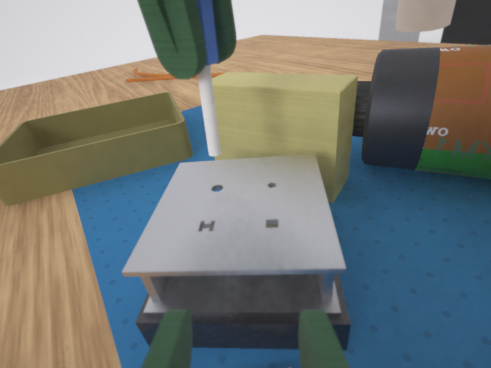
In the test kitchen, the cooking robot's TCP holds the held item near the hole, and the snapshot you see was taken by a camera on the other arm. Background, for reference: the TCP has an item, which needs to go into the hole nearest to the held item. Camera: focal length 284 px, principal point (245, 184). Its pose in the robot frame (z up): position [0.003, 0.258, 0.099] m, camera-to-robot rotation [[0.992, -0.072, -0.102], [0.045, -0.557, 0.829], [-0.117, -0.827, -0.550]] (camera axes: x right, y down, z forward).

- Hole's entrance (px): (217, 188)
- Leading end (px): (214, 153)
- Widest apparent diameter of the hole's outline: 12 px
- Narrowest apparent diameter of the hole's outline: 7 px
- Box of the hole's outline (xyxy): [211, 184, 223, 191]
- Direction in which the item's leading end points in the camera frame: [0.07, 0.87, 0.49]
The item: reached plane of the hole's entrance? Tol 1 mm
No
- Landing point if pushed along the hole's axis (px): (220, 183)
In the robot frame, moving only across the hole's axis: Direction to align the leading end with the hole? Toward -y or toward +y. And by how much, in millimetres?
3.5 mm -y
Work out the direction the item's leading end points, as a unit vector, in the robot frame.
[-0.04, -0.08, -1.00]
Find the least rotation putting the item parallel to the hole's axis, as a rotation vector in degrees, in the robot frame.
[4, -2, 0]
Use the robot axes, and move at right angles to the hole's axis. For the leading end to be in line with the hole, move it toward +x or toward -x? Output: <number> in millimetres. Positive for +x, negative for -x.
-1.0
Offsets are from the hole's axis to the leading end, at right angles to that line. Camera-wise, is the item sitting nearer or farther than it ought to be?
farther
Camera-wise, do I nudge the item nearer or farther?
nearer
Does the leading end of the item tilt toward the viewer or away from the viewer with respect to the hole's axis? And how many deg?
4 degrees toward
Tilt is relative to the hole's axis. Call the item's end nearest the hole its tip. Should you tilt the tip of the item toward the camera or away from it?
away
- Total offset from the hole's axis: 3.7 mm
